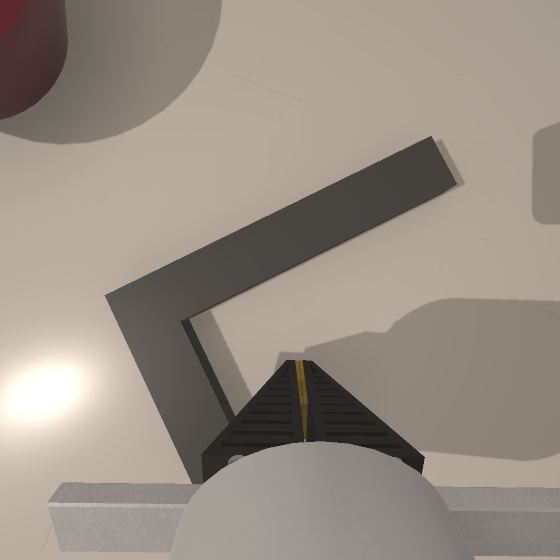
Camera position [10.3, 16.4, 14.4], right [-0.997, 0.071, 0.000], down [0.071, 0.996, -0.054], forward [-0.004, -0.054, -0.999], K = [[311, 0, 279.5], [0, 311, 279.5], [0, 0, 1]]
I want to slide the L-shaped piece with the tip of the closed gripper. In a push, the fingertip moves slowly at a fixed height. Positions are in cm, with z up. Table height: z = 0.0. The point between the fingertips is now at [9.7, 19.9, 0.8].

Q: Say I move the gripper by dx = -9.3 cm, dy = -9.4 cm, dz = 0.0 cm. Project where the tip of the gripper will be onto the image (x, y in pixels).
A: [489, 147]

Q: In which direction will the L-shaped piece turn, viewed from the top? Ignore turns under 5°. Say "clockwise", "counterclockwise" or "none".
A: none
